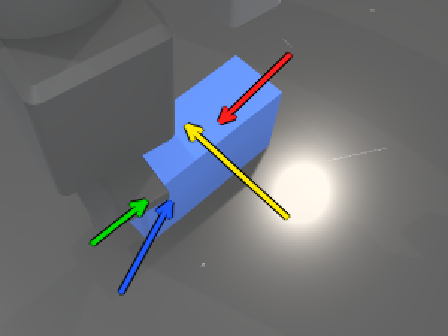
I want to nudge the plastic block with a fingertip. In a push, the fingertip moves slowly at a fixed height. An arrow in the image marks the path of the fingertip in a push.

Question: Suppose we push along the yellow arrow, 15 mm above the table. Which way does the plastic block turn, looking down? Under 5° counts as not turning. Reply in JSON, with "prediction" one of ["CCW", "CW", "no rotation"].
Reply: {"prediction": "CCW"}
